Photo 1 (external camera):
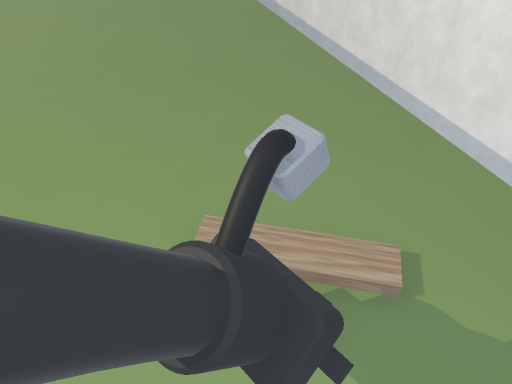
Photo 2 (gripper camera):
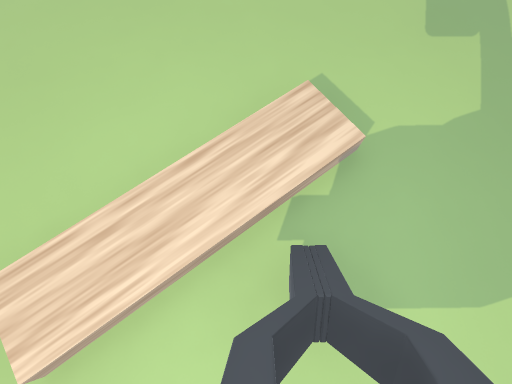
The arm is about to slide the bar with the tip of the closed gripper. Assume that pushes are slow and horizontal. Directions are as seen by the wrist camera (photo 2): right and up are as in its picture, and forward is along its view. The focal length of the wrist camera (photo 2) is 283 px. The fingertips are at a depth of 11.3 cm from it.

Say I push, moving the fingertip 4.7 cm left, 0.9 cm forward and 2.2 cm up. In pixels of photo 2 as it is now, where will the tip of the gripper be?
(195, 210)

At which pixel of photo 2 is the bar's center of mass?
(194, 207)

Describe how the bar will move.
It slides along with almost no turn.
